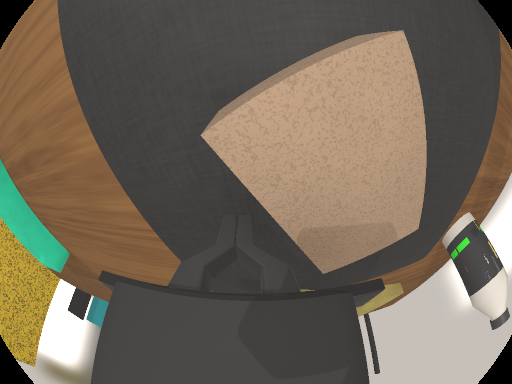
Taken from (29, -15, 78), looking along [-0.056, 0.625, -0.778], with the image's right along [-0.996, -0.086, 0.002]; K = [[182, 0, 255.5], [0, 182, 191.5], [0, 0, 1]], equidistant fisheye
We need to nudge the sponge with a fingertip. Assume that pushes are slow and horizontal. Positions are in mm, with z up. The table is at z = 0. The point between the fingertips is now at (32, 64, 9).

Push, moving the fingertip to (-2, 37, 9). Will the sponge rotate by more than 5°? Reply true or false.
false

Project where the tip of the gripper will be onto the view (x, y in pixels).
(308, 191)

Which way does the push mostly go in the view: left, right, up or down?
right

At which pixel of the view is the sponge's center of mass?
(349, 179)
